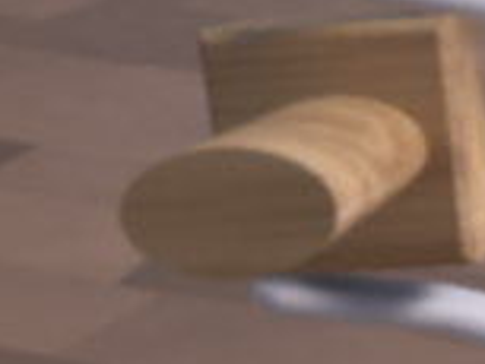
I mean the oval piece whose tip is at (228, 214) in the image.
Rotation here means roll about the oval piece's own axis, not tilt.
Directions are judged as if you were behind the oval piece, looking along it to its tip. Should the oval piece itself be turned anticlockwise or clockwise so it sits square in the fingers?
anticlockwise
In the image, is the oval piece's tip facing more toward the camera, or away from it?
toward
